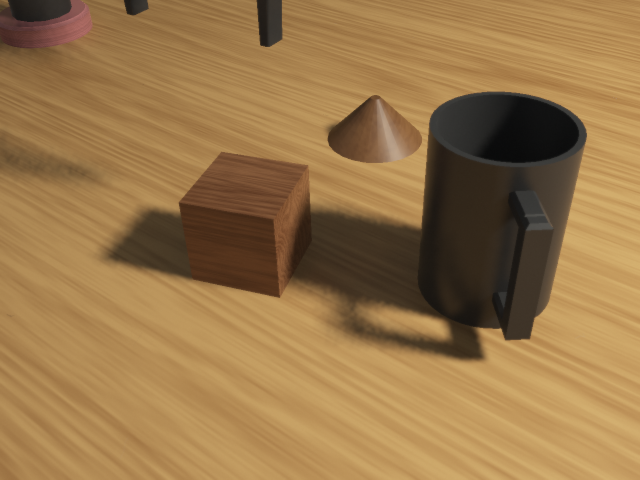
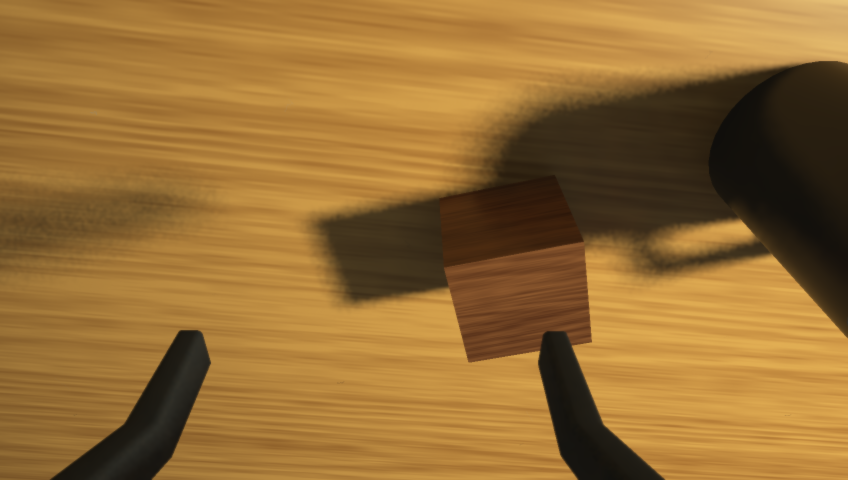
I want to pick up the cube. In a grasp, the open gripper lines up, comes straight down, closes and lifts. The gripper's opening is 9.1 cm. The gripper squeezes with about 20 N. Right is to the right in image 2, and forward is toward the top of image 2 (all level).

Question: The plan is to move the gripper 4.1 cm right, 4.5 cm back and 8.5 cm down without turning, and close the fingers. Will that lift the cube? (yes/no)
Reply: yes

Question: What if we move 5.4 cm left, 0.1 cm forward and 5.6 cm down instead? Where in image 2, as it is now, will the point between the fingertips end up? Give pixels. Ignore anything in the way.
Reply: (232, 232)

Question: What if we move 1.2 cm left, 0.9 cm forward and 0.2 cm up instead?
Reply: (327, 329)

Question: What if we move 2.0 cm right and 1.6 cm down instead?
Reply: (443, 308)

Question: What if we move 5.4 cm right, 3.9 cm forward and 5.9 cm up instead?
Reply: (702, 446)
